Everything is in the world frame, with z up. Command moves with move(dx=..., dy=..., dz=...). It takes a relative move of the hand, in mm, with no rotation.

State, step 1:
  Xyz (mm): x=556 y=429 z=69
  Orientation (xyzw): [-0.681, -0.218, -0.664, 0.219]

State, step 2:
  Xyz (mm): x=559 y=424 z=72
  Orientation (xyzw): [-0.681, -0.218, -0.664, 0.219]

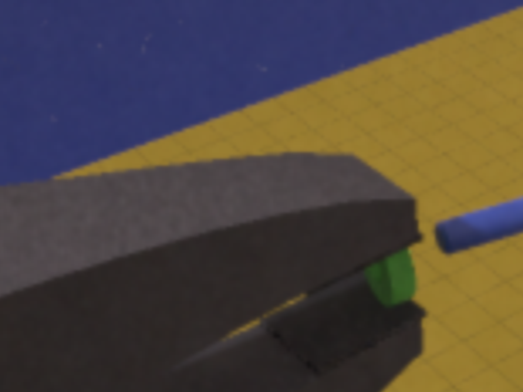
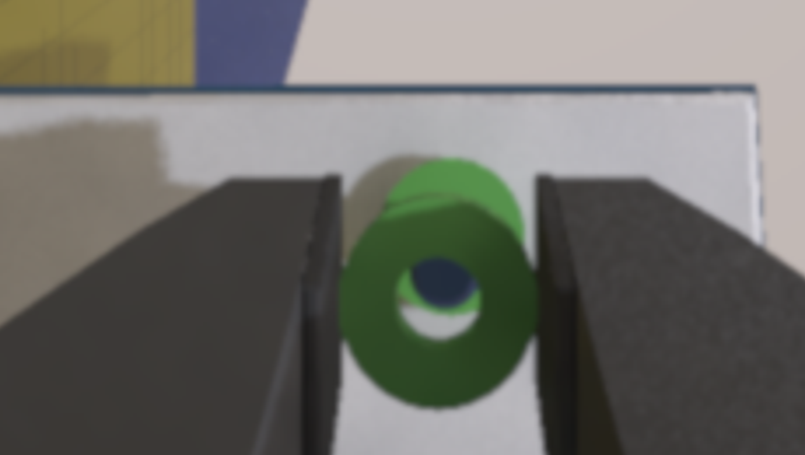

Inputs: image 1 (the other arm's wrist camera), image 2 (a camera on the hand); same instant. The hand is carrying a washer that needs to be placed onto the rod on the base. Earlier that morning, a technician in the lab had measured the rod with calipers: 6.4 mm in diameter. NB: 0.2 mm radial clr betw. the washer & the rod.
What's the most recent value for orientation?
[-0.681, -0.218, -0.664, 0.219]
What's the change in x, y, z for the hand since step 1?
x=3 y=-5 z=3
